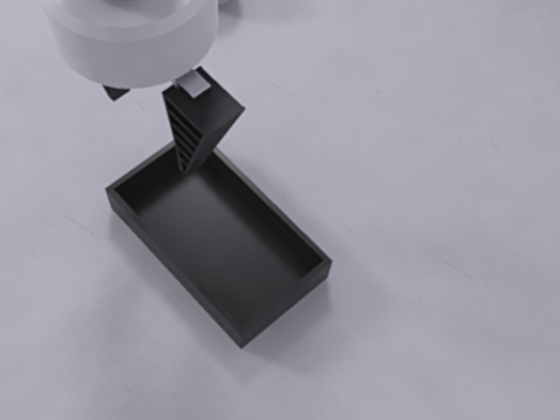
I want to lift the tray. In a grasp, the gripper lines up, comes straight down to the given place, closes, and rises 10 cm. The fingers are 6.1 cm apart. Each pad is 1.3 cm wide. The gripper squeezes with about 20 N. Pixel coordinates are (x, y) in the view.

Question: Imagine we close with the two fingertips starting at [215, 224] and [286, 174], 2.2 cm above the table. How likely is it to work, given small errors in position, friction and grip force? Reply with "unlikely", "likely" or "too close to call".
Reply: likely
